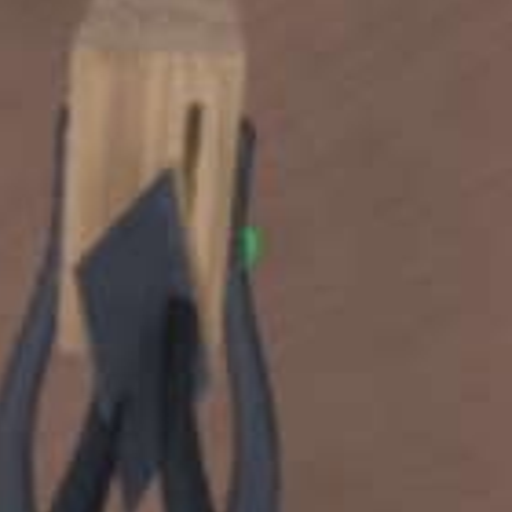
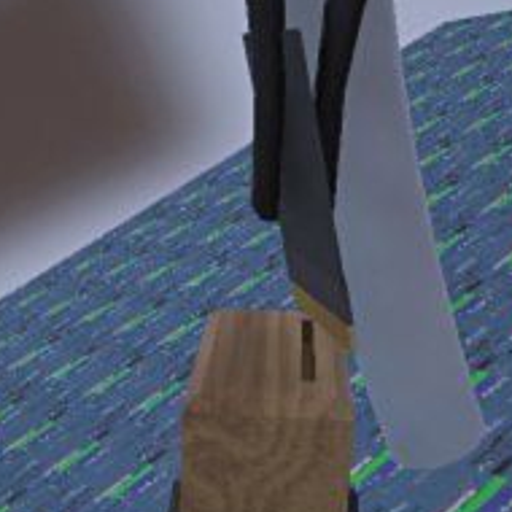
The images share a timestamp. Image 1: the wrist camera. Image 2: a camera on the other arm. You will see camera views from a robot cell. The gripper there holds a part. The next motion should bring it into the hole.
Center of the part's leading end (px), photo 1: [196, 264]
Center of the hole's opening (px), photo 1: [186, 214]
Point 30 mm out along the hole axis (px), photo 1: [183, 304]
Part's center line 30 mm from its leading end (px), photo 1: [128, 359]
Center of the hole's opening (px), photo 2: [308, 346]
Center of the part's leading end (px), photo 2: [323, 326]
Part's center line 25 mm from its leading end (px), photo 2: [290, 148]
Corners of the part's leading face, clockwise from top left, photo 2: [294, 304], [300, 302], [358, 353], [351, 354]
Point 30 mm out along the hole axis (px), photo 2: [323, 137]
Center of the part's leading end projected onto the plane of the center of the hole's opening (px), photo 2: [321, 358]
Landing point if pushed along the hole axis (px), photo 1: [196, 251]
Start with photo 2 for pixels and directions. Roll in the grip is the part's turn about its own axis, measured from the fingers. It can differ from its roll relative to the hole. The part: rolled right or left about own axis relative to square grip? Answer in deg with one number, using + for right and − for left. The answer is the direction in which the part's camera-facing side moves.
15
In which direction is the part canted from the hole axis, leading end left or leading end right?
Right
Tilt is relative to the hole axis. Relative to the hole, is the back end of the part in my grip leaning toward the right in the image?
No
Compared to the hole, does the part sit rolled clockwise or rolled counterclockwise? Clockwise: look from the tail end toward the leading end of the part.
Counterclockwise
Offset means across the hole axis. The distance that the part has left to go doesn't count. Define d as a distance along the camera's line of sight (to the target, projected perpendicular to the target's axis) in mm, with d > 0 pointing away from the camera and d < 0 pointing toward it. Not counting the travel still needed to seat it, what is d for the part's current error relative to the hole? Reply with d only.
-5
